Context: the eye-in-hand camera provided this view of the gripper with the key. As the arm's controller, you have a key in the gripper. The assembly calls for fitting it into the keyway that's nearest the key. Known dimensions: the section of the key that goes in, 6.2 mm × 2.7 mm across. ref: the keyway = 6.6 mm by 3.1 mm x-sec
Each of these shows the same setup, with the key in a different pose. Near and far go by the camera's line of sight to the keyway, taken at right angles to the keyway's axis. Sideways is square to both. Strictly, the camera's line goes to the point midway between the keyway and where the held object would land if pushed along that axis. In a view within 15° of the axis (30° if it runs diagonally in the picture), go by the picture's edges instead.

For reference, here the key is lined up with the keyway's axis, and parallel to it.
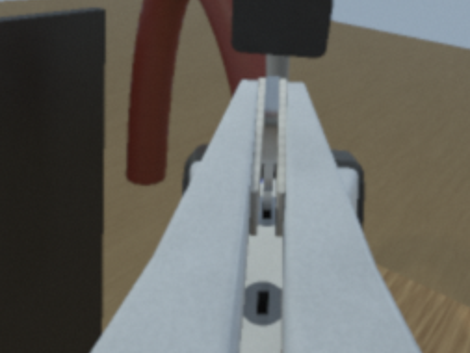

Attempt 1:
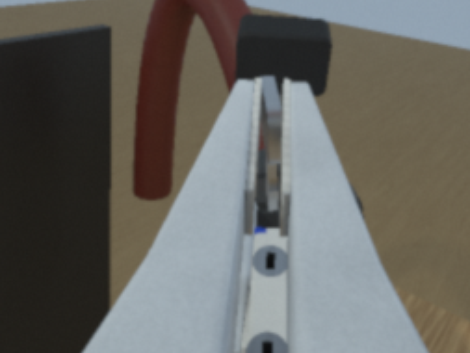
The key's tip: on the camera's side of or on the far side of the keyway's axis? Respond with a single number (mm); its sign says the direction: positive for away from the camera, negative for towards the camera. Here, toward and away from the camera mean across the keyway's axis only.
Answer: -1.3
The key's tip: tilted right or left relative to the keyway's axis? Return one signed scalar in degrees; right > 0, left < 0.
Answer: 2.6
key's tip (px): (272, 207)
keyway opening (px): (270, 260)

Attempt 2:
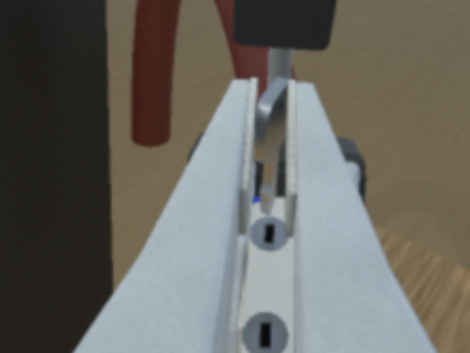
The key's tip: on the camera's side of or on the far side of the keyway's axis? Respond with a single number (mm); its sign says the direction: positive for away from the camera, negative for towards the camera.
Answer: 1.0
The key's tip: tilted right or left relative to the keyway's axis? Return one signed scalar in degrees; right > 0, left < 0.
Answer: -1.3
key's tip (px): (266, 212)
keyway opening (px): (269, 233)

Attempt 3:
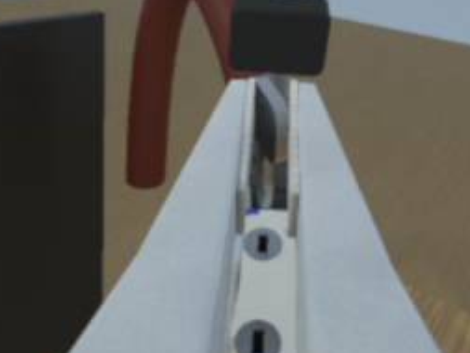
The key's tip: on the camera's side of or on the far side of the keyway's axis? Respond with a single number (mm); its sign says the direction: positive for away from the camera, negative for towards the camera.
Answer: 5.3
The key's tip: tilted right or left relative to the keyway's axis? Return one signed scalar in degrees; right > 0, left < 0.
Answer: 0.0
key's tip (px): (264, 206)
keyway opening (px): (262, 243)

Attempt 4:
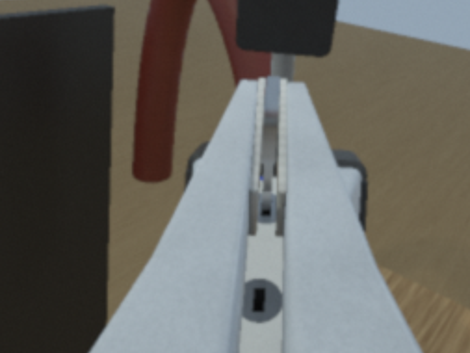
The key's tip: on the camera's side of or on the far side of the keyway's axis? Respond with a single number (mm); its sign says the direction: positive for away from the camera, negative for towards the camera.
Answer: 0.0
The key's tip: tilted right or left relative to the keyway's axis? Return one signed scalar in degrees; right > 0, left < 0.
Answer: -0.4
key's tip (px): (266, 207)
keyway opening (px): (266, 207)

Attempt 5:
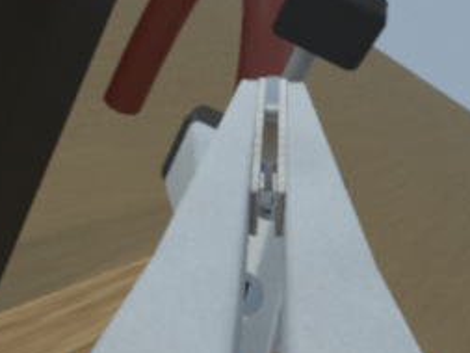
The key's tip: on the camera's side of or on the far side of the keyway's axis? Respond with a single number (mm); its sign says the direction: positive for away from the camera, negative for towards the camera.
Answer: -1.9
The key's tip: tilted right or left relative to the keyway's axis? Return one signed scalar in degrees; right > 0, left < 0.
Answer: 19.1
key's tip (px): (267, 207)
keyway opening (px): (267, 204)

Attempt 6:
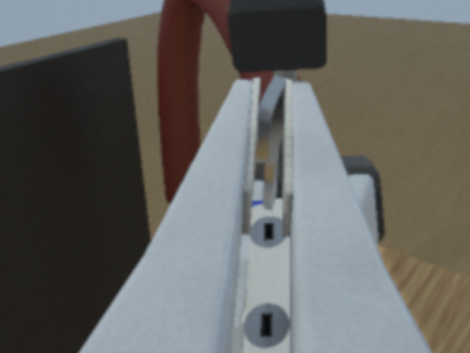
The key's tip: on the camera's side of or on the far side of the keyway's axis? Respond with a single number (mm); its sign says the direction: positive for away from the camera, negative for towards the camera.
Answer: 0.6
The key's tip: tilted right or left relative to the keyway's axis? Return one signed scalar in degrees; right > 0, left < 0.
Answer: -8.0
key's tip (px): (268, 207)
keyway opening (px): (268, 231)

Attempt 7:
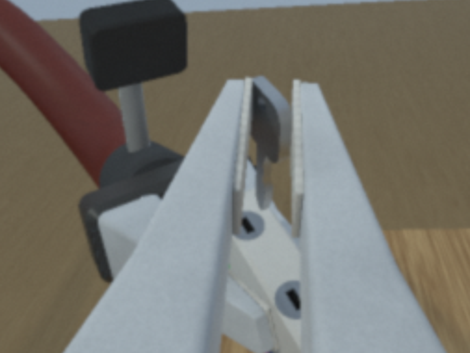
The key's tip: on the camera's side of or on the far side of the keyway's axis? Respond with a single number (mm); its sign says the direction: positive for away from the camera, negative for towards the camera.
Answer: -8.5
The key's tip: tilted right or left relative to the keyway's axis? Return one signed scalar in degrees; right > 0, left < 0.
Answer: 0.1
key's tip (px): (263, 207)
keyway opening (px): (246, 225)
